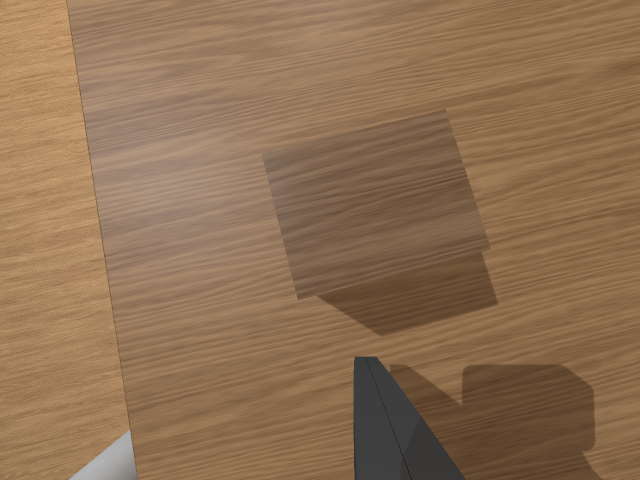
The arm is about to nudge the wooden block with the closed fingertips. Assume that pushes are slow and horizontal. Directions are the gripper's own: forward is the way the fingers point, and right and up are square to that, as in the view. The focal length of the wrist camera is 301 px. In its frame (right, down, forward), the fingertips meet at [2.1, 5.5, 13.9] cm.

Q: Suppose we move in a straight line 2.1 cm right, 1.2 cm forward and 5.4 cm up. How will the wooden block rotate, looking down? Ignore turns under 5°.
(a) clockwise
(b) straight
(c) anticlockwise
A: c
